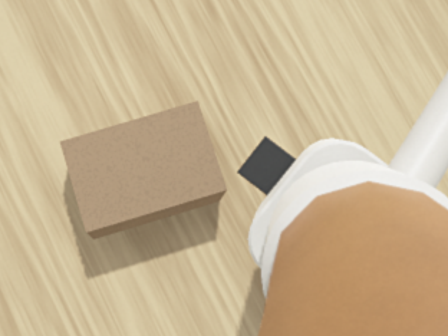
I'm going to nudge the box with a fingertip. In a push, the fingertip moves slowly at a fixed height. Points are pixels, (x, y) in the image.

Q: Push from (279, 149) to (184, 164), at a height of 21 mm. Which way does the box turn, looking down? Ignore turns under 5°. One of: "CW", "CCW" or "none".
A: none
